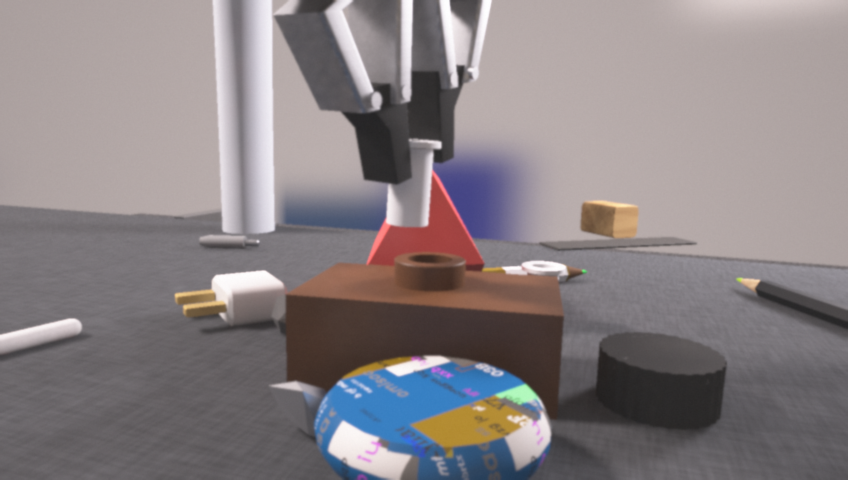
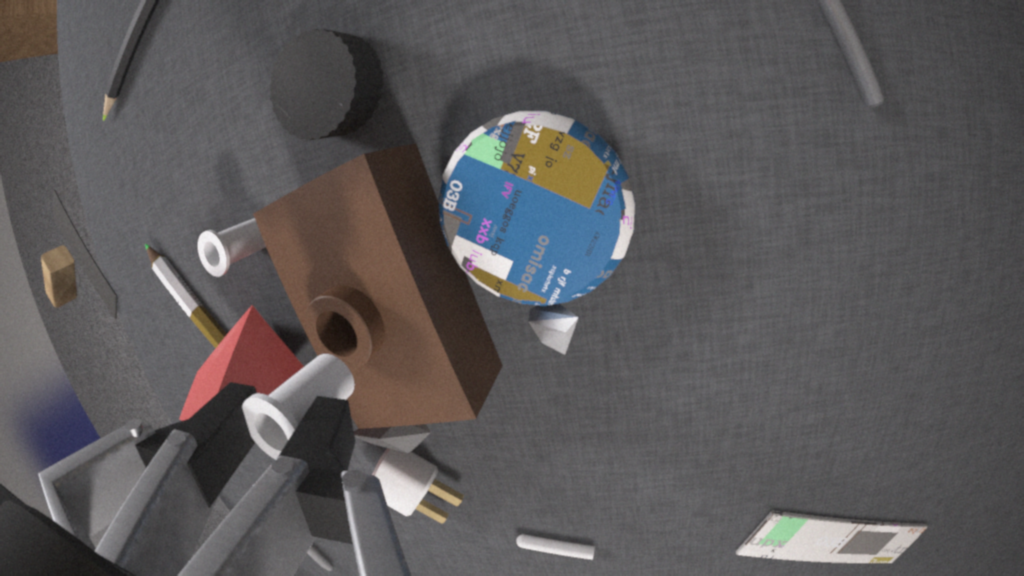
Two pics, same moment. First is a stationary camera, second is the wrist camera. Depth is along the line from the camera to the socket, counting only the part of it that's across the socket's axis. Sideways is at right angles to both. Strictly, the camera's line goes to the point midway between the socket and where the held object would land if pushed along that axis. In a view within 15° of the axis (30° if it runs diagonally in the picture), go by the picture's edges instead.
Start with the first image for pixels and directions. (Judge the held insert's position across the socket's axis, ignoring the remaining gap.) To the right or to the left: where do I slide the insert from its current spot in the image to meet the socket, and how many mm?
To the right, 8.6 mm
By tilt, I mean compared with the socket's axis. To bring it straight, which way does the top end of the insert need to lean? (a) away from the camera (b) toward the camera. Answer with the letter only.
a
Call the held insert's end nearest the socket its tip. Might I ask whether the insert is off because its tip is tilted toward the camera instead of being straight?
No
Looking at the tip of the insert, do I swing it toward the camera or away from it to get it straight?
Toward
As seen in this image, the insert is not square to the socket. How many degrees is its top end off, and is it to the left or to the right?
2.7 degrees, to the right
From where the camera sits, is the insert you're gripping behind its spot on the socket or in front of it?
In front
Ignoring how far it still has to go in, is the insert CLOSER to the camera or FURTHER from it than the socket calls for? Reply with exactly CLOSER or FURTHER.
CLOSER
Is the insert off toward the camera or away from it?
toward
